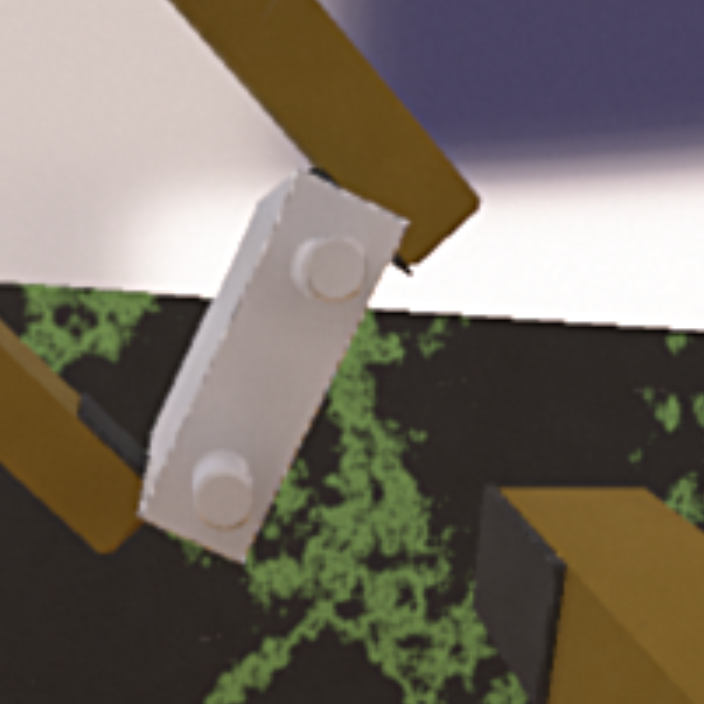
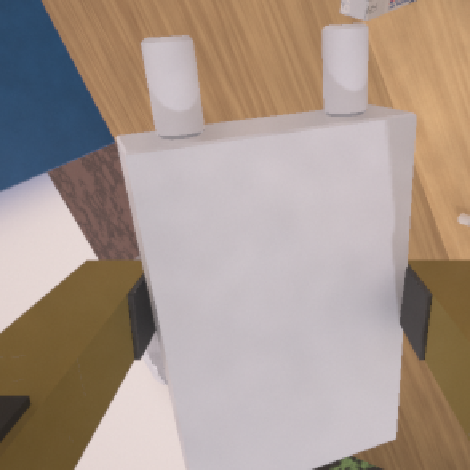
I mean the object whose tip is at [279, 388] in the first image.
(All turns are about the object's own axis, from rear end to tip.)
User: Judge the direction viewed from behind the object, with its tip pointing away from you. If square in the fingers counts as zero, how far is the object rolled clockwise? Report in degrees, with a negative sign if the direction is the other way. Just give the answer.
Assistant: +21

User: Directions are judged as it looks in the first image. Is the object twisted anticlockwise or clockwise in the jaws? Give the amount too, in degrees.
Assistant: 21° anticlockwise

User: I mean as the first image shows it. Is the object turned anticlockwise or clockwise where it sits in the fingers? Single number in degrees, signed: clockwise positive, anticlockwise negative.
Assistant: -21

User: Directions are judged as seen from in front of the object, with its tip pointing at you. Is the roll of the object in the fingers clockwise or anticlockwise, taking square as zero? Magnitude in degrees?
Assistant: 21° anticlockwise
